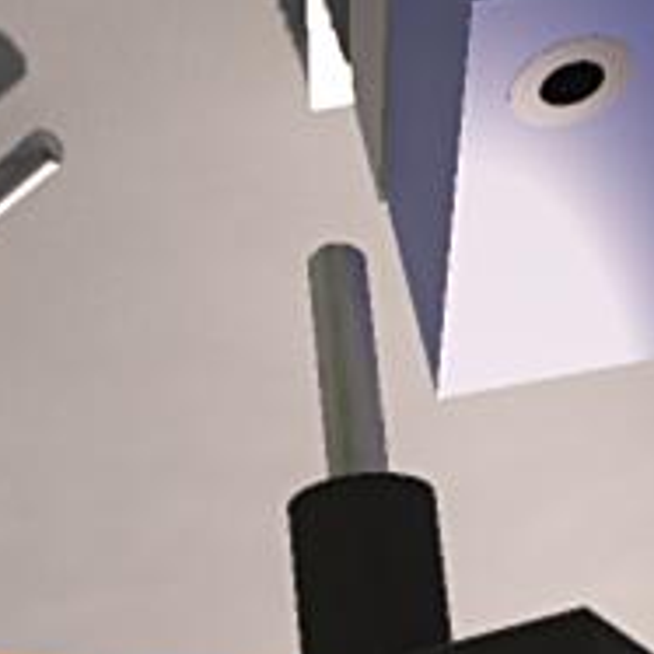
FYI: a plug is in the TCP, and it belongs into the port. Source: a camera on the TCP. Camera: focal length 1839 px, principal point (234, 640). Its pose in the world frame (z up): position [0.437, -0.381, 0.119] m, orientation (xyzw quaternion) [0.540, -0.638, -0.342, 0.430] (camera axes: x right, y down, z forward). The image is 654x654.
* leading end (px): (335, 252)
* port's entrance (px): (571, 83)
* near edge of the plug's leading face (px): (331, 243)
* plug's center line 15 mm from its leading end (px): (356, 458)
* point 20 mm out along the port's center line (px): (652, 335)
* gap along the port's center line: 6 mm
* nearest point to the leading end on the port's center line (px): (595, 157)
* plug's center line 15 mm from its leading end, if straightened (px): (382, 443)
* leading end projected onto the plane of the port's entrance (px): (317, 179)
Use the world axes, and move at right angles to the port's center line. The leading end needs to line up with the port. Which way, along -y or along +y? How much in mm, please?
17 mm -y
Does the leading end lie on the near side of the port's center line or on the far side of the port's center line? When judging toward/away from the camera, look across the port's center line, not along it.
far side
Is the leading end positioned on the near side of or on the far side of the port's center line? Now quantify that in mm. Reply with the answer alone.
1 mm to the far side
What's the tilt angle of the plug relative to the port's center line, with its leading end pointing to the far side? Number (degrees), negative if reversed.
-4.6
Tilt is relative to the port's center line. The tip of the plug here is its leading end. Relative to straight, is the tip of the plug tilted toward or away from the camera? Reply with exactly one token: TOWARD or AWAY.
TOWARD
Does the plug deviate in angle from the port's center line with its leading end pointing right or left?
right
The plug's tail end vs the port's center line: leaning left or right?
left
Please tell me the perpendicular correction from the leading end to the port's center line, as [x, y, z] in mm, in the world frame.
[5.3, -17.2, 0.0]
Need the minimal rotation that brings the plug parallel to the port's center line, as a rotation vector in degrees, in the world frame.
[6, 6, 0]
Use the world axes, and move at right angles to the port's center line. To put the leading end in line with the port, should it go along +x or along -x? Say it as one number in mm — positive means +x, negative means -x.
+5
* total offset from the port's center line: 18 mm
